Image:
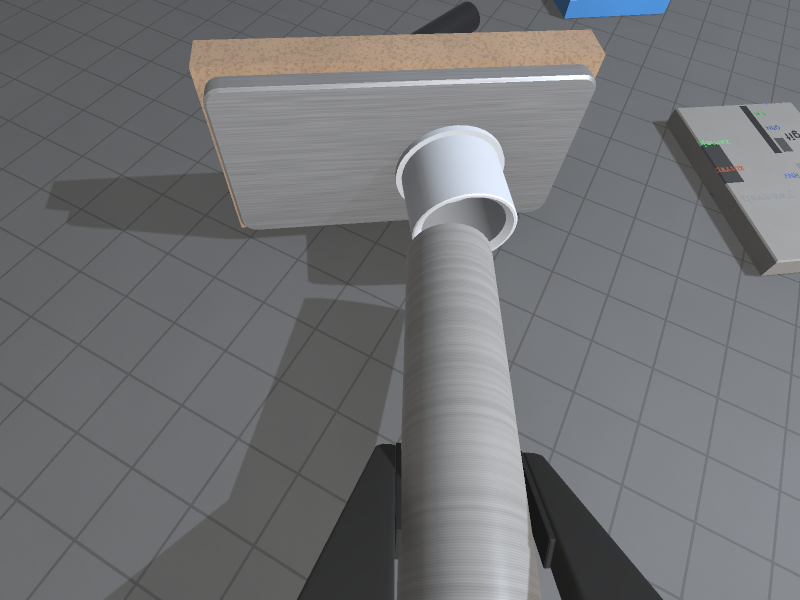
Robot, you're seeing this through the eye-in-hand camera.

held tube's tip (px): (449, 256)
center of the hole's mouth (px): (464, 231)
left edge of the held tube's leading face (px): (407, 263)
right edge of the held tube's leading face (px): (491, 248)
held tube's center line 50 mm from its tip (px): (456, 396)
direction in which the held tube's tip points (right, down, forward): [0.04, -0.74, 0.67]
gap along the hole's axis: 9.6 mm
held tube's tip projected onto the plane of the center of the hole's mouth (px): (443, 232)

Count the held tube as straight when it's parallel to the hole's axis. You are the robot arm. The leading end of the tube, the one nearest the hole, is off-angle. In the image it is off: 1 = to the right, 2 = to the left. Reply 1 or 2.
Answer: 1

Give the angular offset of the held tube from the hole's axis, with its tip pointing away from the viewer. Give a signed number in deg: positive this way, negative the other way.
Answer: +13

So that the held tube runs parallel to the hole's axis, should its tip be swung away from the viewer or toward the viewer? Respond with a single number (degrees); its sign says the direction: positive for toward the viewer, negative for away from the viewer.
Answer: +13

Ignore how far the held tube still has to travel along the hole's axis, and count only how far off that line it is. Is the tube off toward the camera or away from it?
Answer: toward

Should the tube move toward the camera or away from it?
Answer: away
